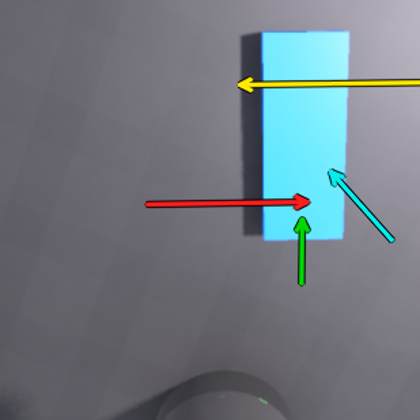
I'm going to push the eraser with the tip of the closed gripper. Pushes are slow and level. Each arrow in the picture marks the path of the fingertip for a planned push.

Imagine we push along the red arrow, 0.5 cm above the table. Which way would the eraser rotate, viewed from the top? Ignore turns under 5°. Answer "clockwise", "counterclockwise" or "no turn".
counterclockwise
